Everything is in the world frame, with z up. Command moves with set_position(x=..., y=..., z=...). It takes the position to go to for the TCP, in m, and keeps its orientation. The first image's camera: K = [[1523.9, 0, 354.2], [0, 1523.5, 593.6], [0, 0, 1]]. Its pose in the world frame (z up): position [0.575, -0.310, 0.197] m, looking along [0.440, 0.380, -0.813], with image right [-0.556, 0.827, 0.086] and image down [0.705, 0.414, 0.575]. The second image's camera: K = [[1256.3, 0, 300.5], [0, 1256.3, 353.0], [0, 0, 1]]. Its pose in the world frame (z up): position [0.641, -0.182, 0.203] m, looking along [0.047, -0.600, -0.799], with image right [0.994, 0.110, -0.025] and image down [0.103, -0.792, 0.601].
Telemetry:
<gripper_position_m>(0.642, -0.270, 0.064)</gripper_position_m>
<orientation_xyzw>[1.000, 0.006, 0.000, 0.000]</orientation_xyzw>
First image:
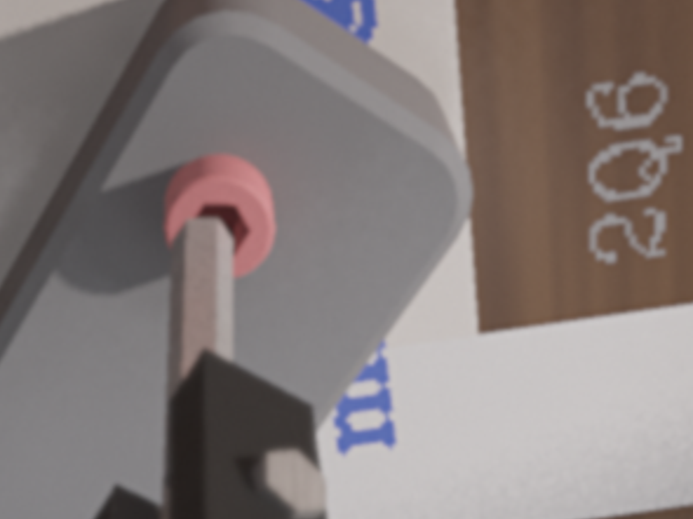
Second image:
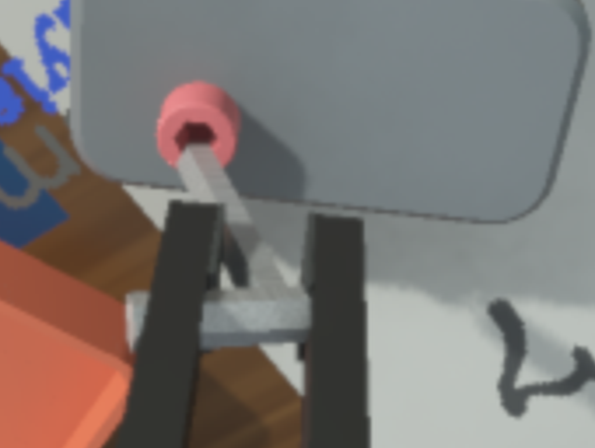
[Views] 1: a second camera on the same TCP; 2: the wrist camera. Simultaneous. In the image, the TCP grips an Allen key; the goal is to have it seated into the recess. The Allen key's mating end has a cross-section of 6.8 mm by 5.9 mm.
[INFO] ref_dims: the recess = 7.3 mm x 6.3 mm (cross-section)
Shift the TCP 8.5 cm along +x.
set_position(x=0.727, y=-0.270, z=0.064)

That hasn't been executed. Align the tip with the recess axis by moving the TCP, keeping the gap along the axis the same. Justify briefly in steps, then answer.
Now at (0.642, -0.270, 0.064)
Move by (-0.001, 0.002, 0.000)
x: 0.642 - 0.001 = 0.641
y: -0.270 + 0.002 = -0.268
z: 0.064 + 0.000 = 0.064
Answer: set_position(x=0.641, y=-0.268, z=0.064)
